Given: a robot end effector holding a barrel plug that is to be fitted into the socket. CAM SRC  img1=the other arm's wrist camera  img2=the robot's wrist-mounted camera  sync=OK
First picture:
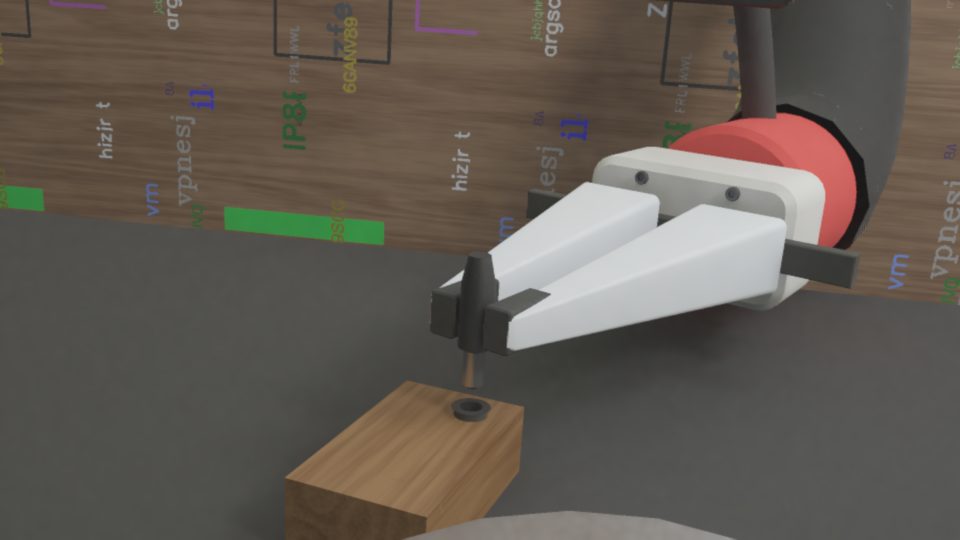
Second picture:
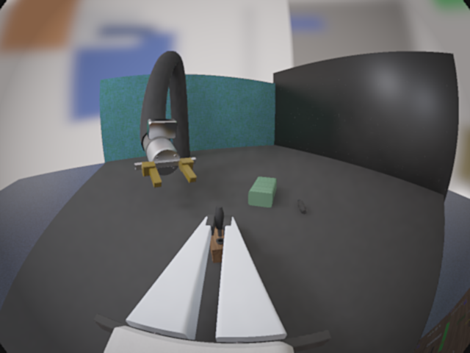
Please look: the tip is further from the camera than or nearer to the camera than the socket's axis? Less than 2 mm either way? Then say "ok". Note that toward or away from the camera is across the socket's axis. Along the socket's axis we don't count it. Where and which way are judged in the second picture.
ok
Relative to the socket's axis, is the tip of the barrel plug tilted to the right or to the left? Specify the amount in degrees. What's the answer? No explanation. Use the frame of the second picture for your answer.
0°
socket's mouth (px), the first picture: [470, 406]
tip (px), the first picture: [472, 386]
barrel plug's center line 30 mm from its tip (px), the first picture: [479, 274]
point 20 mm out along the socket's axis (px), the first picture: [475, 334]
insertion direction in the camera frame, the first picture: [-0.06, 0.95, 0.30]
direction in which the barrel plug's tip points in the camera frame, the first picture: [-0.06, 0.95, 0.30]
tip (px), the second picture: [220, 236]
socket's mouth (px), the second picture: [220, 240]
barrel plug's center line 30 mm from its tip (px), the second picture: [219, 211]
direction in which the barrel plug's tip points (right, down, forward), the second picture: [0.00, 0.95, 0.30]
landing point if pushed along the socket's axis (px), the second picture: [220, 240]
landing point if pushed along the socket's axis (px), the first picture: [470, 406]
